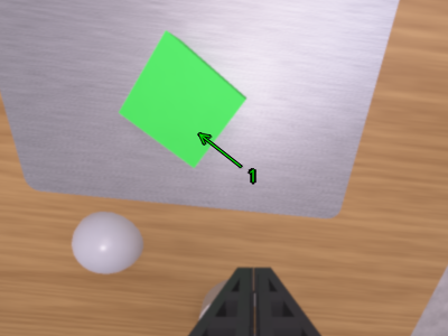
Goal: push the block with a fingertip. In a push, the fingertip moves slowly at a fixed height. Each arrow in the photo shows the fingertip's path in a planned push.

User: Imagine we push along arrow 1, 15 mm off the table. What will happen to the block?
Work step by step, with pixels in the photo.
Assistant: The push goes from (240, 166) to (199, 134).
In the photo, it goes mostly left.
The center of mass is at (187, 104).
The push's line passes below the center of mass.
Pushing left, below the center of mass, turns it clockwise.
Answer: It slides, and turns clockwise by about 20° (seen from above).
